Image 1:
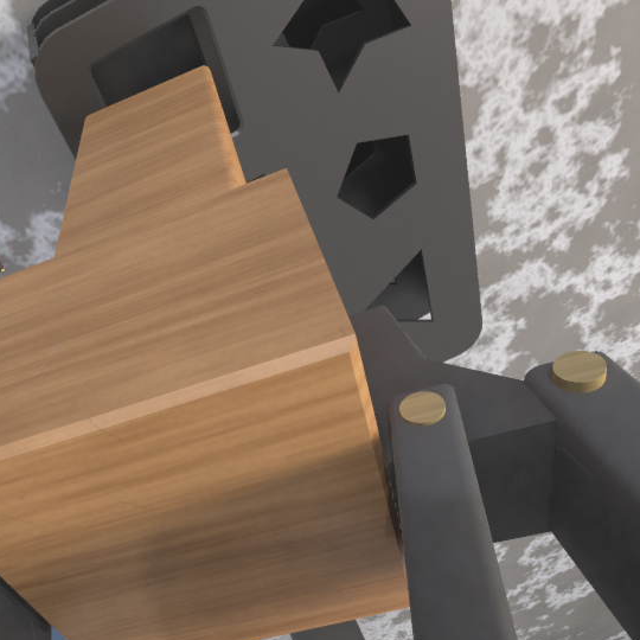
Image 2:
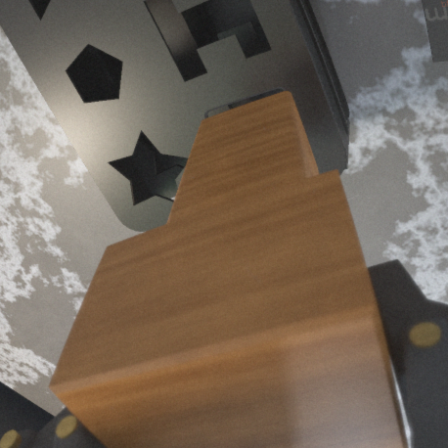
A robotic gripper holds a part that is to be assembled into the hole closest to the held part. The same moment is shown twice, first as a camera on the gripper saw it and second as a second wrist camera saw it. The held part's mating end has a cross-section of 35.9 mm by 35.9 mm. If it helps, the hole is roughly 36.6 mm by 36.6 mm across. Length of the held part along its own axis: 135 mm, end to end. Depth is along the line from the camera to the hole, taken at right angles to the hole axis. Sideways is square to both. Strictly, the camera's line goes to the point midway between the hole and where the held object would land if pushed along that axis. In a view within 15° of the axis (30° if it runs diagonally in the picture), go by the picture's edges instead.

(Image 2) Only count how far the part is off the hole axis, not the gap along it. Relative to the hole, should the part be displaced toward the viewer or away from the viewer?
Away from the viewer
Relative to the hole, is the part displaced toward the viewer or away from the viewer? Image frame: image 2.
Toward the viewer
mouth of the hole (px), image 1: (169, 100)
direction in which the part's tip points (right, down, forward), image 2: [0.03, -0.70, 0.72]
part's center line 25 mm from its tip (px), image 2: (260, 170)
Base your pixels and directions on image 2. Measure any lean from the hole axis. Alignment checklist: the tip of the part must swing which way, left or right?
right
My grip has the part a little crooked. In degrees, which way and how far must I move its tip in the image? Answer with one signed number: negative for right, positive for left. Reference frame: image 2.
-8°
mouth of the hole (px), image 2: (258, 136)
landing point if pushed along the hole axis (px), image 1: (153, 128)
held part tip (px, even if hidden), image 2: (260, 144)
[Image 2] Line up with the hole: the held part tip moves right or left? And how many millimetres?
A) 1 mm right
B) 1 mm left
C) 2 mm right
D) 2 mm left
D
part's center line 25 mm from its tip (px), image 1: (171, 190)
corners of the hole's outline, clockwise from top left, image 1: (88, 68), (201, 6), (242, 128), (141, 181)
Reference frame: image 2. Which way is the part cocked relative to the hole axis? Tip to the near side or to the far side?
far side
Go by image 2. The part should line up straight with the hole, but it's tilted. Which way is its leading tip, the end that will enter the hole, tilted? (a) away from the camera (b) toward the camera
a
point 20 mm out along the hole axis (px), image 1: (182, 117)
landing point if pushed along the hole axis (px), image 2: (270, 121)
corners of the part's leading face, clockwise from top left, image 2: (203, 121), (287, 92), (314, 168), (236, 193)
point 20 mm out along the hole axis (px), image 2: (250, 155)
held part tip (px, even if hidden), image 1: (168, 153)
